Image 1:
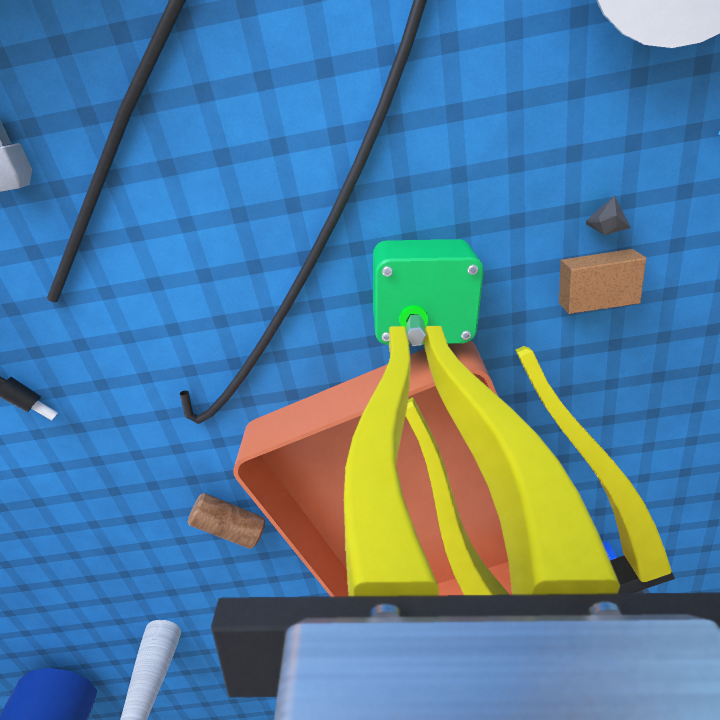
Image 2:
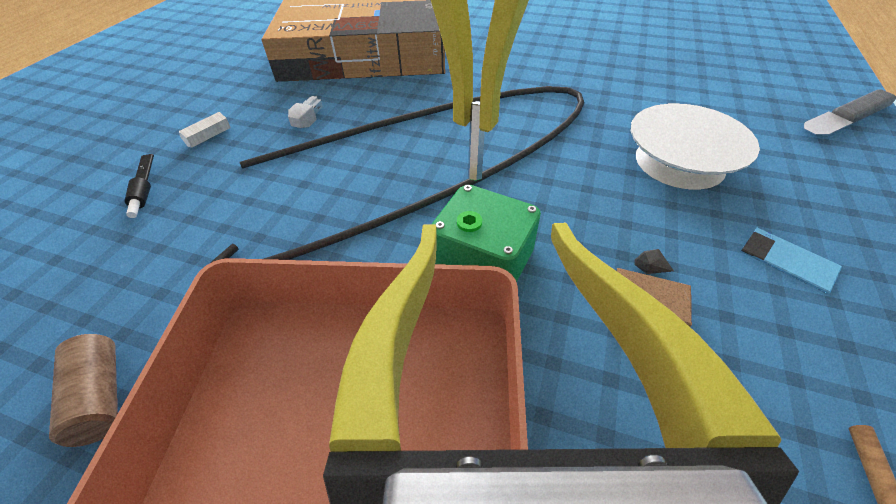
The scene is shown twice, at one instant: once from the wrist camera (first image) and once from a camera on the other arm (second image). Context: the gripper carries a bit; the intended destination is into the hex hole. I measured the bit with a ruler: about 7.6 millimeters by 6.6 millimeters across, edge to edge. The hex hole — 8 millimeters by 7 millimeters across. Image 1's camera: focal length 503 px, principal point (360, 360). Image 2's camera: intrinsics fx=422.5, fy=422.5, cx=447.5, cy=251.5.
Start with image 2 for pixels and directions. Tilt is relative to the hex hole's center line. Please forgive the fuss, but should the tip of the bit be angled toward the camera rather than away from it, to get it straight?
No
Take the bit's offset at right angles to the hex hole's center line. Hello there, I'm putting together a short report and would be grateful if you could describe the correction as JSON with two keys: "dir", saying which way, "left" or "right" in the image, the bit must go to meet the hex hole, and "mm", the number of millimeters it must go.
{"dir": "left", "mm": 2.1}
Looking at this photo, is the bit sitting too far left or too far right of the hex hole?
It's sitting too far right.
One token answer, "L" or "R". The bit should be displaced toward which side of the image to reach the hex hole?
L
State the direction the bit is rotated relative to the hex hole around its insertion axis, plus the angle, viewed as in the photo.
counterclockwise, 8°
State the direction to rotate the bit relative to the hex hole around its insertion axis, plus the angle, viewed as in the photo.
clockwise, 8°
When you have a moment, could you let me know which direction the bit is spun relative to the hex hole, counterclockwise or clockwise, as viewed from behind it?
Counterclockwise
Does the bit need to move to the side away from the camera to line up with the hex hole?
No
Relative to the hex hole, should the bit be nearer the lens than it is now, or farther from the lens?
Nearer
